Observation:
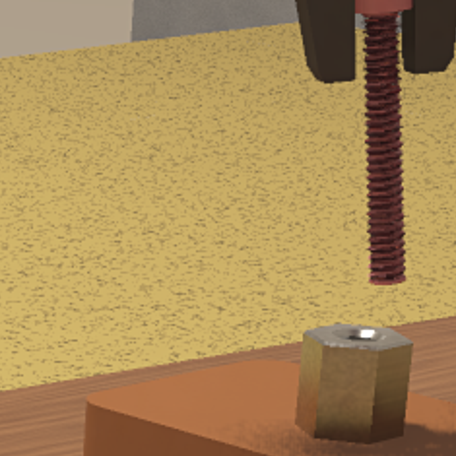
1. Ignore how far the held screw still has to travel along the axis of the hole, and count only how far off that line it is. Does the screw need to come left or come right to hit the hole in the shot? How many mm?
Left, 3.1 mm
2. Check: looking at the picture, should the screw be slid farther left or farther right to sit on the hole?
Farther left
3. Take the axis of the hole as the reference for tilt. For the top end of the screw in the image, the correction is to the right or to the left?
right
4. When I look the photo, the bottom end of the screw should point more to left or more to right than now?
left
